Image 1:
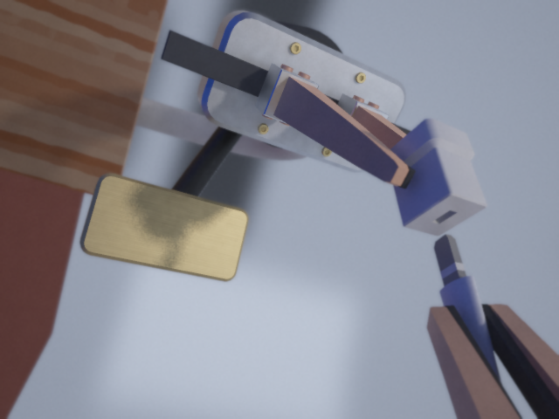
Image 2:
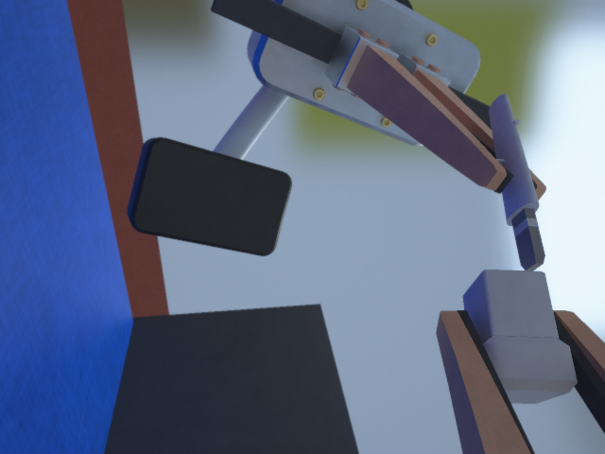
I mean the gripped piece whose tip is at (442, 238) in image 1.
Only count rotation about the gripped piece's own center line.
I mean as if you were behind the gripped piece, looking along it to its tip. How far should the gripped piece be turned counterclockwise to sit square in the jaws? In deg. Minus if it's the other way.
21
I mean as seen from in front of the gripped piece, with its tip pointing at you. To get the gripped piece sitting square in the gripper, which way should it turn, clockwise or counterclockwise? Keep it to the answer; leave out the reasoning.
Clockwise
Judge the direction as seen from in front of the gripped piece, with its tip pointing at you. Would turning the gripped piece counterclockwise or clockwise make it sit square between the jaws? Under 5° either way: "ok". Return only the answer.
Clockwise
